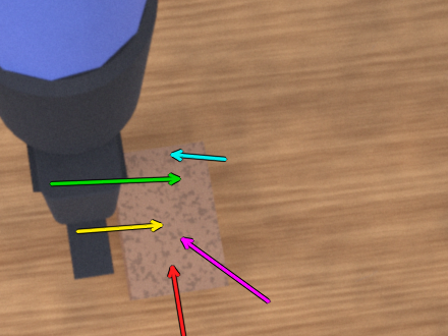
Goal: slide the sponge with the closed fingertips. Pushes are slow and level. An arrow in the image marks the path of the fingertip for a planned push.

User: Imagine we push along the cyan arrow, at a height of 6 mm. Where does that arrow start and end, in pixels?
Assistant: From (225, 159) to (172, 154)

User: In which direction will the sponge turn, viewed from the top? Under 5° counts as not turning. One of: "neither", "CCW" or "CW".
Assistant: CCW
